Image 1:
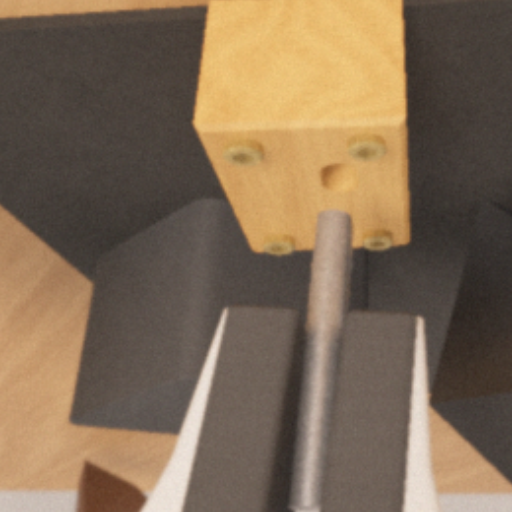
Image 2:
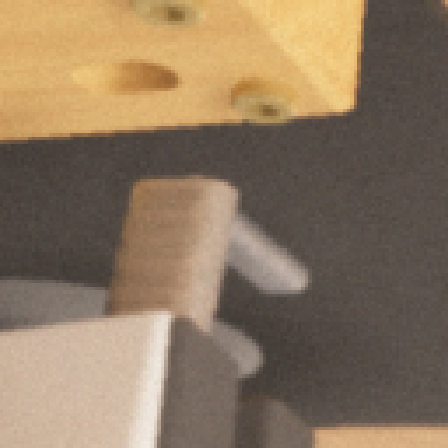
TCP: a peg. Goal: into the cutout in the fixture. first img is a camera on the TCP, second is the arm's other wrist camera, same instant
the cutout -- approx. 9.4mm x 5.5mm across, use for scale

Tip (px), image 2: x=186, y=191
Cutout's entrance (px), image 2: x=126, y=78

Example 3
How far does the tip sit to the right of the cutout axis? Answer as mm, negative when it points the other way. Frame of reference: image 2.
6

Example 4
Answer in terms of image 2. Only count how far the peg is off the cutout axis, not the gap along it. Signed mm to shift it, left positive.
6 mm
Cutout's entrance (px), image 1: x=339, y=178
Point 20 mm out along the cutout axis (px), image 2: x=80, y=320
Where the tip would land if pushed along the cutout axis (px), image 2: x=204, y=72

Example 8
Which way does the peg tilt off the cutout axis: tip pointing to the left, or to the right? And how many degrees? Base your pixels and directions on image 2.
Right, 4°
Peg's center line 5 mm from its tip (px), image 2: x=172, y=252
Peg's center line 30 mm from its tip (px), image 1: x=315, y=467

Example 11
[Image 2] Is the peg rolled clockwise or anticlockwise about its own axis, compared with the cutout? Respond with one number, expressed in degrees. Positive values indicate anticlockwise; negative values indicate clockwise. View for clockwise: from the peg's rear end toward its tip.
0
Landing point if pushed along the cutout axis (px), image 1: x=336, y=155

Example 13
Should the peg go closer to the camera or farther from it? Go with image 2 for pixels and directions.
Farther
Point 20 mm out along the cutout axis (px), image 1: x=337, y=311
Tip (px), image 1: x=335, y=222

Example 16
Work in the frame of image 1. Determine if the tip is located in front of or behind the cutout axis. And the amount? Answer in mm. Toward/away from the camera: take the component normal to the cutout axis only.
In front, 7 mm

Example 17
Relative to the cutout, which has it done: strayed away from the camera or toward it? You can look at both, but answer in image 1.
toward
